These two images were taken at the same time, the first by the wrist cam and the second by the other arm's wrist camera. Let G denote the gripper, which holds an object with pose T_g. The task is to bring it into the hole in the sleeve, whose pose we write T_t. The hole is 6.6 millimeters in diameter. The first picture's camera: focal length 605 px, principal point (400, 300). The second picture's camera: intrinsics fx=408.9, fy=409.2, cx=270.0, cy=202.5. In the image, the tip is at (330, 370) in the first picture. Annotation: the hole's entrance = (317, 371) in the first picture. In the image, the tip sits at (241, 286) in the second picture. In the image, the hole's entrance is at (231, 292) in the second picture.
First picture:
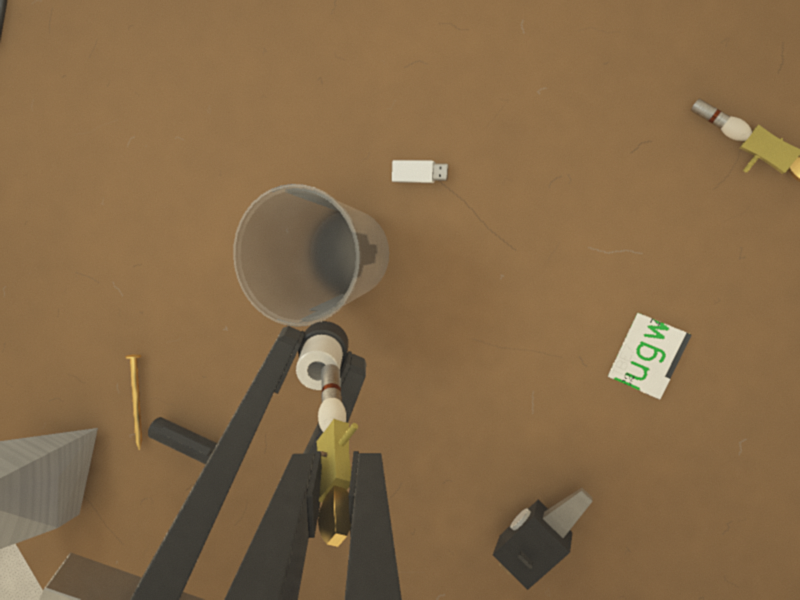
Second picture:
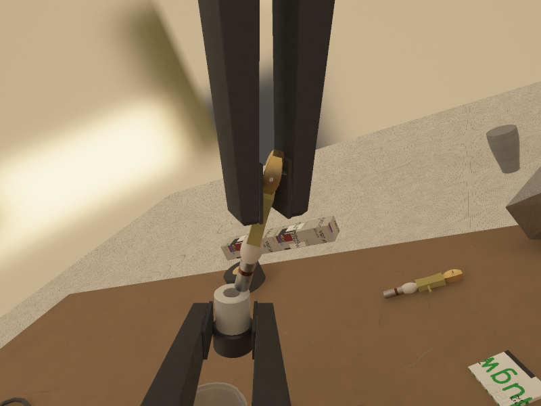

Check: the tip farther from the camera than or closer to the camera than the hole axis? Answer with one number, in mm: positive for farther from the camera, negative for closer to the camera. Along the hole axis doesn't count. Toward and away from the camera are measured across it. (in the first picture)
-2
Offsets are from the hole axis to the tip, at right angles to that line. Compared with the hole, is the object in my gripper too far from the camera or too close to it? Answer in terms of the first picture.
It's too close to the camera.
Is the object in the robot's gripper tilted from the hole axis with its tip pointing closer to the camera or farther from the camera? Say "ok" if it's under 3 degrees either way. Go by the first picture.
closer
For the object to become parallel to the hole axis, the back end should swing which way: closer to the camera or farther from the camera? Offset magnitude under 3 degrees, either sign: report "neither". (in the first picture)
closer
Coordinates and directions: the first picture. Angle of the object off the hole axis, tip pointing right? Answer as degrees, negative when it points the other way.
-10
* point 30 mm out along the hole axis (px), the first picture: (304, 418)
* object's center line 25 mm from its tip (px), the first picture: (332, 432)
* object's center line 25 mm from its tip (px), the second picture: (255, 236)
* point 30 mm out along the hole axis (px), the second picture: (228, 218)
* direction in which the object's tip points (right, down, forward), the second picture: [-0.23, 0.80, 0.55]
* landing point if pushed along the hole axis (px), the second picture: (241, 289)
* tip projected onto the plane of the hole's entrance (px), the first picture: (330, 369)
